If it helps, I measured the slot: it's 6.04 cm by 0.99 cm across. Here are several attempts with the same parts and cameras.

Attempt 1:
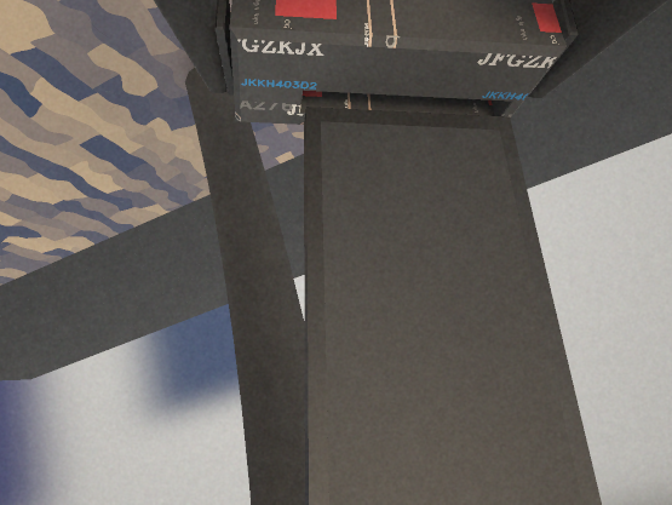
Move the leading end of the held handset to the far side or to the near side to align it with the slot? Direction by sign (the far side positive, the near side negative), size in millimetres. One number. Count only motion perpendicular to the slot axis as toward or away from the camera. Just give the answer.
0.0
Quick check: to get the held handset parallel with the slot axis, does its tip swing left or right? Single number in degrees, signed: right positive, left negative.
0
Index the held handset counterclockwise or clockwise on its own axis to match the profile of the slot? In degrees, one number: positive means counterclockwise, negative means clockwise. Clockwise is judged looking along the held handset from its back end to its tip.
0
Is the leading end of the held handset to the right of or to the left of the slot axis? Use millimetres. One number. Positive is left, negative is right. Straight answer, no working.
0.0
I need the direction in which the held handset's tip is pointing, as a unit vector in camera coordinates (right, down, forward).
[0.01, -0.90, 0.43]
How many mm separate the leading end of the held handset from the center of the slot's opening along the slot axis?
4.5 mm

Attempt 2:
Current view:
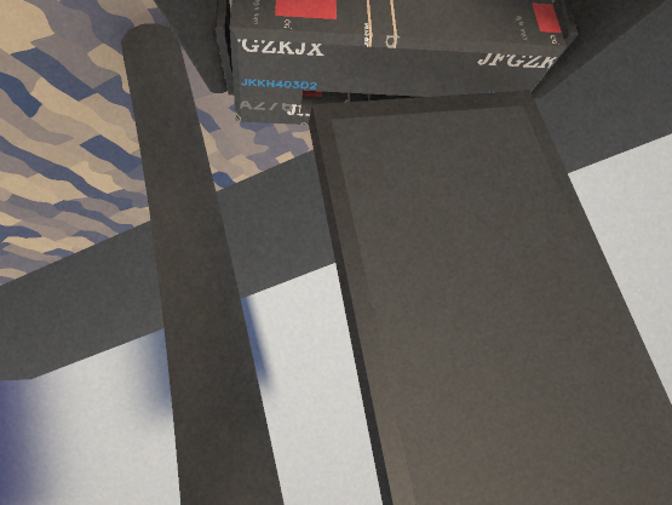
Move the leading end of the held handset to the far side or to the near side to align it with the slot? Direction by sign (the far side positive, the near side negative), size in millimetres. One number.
11.6
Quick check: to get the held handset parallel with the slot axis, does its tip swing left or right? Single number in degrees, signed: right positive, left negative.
8
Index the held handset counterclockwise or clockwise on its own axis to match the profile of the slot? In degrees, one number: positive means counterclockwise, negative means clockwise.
1
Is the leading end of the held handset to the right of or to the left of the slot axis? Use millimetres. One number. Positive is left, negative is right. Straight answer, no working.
-4.2
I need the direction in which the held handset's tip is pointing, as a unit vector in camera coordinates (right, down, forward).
[-0.14, -0.90, 0.42]
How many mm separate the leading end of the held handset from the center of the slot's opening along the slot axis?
9.4 mm

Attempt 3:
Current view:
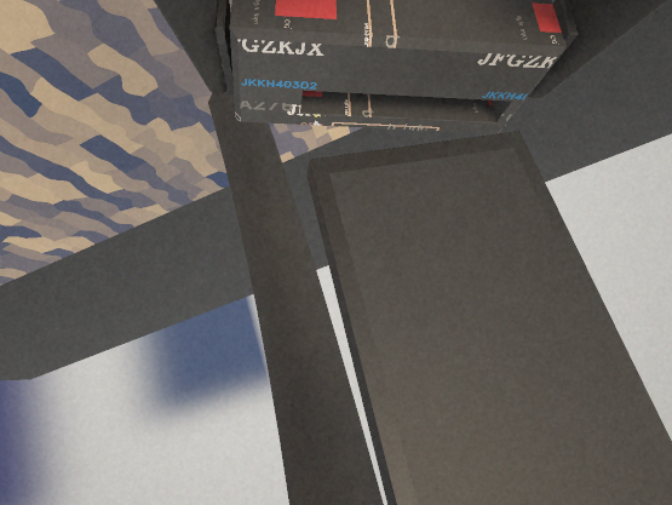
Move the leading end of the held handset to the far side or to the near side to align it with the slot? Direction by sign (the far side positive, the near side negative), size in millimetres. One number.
4.1
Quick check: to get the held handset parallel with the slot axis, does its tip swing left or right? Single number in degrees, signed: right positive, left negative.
11
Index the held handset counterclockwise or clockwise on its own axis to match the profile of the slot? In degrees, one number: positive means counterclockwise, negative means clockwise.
0
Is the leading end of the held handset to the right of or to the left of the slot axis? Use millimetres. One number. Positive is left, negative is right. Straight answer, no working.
-1.2
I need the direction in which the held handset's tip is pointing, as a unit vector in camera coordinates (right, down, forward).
[-0.20, -0.89, 0.42]
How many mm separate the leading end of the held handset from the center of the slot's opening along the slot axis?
18.5 mm

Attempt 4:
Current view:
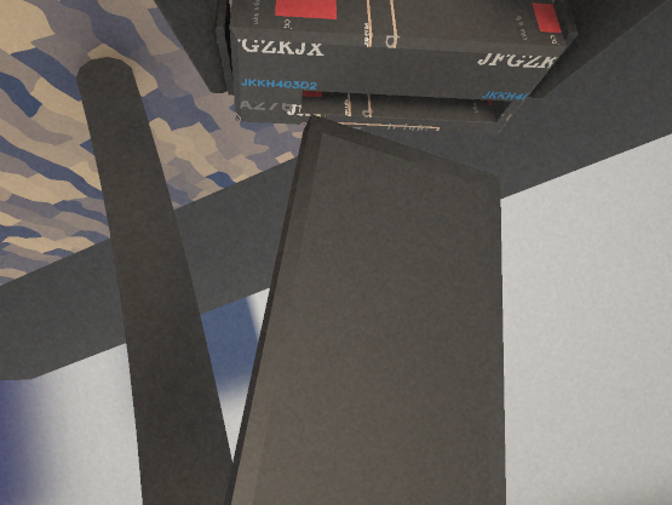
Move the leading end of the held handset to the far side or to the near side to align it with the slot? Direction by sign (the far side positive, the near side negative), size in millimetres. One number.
-3.1
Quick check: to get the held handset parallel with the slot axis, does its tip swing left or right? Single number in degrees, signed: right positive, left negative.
-9
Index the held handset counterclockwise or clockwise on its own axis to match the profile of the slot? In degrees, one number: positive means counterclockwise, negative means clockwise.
12
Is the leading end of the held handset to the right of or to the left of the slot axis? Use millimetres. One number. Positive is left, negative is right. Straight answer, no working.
1.7
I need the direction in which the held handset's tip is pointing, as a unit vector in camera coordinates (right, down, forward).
[0.18, -0.88, 0.44]
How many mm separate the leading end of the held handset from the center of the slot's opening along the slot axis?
13.6 mm

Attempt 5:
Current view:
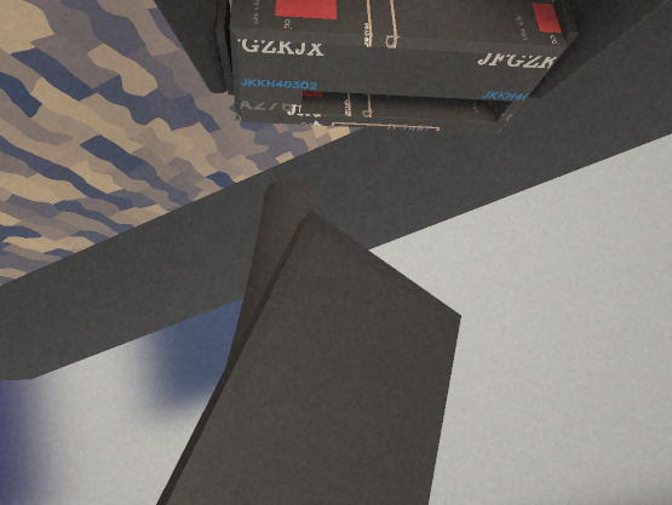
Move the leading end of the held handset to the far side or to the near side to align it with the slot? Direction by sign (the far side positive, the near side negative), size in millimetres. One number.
-26.7
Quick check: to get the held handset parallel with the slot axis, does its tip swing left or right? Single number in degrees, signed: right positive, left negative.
-17
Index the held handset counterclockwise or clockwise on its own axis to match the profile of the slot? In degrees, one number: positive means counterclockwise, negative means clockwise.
22
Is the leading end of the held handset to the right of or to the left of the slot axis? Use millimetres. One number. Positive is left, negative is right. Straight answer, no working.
11.1
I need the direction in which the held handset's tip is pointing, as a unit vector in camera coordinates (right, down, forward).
[0.37, -0.69, 0.62]
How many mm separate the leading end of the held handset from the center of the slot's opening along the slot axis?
39.9 mm
